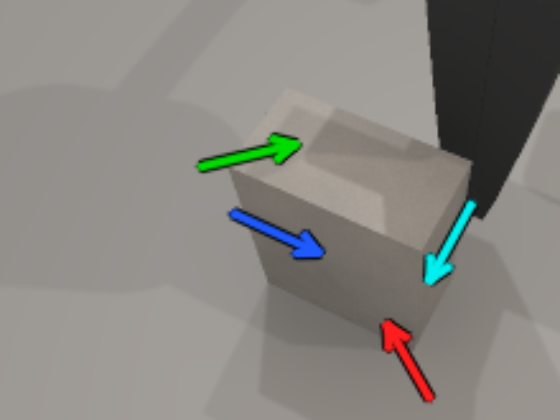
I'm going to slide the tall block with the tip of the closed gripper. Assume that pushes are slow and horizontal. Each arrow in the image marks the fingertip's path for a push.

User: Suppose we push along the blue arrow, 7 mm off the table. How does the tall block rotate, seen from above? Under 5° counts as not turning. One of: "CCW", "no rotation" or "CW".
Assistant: no rotation
